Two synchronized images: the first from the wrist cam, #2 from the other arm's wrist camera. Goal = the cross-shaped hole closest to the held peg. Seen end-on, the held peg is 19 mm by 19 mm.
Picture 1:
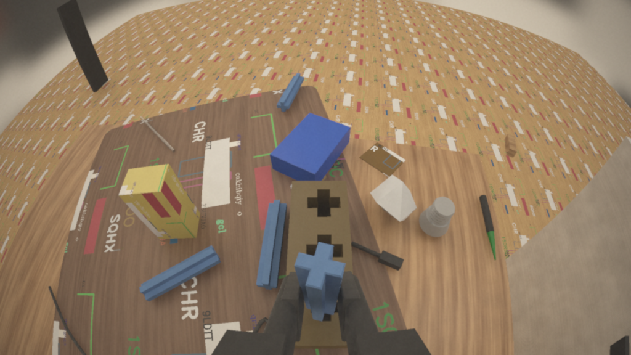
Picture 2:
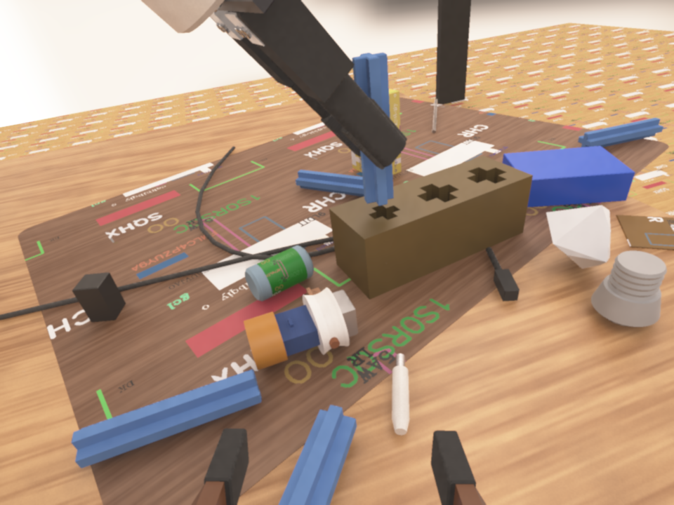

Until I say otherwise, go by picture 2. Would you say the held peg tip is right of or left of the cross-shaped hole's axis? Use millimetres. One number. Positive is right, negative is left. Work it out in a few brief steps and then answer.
Bottom at [379, 199], cross-shaped hole at [384, 212]
Gap along the axis ≈ 9.3 mm
Pushed straight in, it lands at [379, 211]
Its miss has a component of 4.6 px left
Scale that way ≈ 1.43 px/mm
Offset = 4.6 / 1.43 = 3.2 mm
Final answer: -3.2

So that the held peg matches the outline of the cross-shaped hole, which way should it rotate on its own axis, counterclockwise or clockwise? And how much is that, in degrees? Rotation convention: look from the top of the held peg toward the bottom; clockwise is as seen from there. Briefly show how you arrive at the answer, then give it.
Across its bottom, its midline runs from [366, 202] to [391, 197]
Matched to the cross-shaped hole, that would run from [368, 203] to [389, 195]
So it's rolled about 15° clockwise
Final answer: counterclockwise, 15°

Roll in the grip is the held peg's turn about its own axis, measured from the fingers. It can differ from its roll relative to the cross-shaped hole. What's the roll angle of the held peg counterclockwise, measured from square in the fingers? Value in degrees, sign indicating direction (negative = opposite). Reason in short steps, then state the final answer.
Across its bottom, its midline runs from [366, 202] to [391, 197]
Square in the fingers, that would run from [368, 203] to [389, 195]
So it's rolled about 15° clockwise
Final answer: -15

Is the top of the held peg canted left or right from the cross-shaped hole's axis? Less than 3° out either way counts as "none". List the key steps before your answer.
Bottom at [379, 199]
50 mm back along its center line: [374, 128]
If it were straight, that would be at [375, 128]
The difference has a component of 0.7 px left
At about 1.62 px/mm, that's 0.7 / 1.62 = 0.4 mm
Its top leans asin(0.4 / 50) = 0° that way
Final answer: none

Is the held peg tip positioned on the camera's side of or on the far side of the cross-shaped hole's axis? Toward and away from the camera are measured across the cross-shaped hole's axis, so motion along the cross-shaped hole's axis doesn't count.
far side

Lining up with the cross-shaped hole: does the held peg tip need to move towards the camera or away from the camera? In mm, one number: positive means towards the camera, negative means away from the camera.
1.5

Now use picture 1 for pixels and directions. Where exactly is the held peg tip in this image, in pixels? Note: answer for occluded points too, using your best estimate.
[321, 307]

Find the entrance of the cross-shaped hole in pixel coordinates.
[325, 307]

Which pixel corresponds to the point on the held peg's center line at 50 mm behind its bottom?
[320, 290]

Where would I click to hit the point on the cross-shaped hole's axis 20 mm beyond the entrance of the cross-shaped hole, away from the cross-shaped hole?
[325, 302]

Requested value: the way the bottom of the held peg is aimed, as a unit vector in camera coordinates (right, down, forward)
[0.02, 0.62, 0.78]

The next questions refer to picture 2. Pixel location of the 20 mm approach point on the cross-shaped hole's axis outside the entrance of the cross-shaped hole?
[383, 186]

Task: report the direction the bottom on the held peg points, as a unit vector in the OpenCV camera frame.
[0.12, 0.82, 0.56]

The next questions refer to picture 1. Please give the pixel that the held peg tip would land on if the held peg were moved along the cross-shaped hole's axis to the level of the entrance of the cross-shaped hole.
[321, 310]

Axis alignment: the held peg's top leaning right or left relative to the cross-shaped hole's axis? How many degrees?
0°
